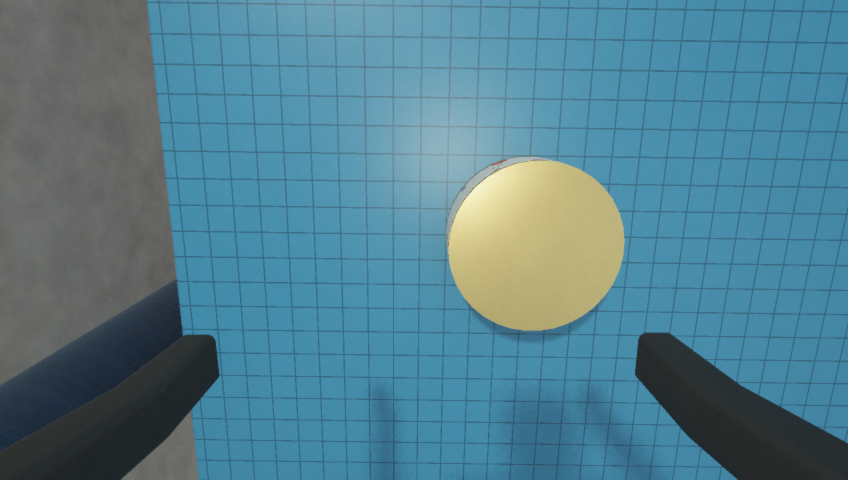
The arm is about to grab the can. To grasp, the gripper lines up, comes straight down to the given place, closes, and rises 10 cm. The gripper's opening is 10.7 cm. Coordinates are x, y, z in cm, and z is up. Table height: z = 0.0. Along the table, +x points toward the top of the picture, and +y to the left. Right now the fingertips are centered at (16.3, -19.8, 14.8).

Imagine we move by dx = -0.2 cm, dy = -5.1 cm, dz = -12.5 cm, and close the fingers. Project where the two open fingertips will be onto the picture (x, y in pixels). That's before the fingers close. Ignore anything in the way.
(421, 246) and (632, 245)

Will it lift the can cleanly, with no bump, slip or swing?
Yes.
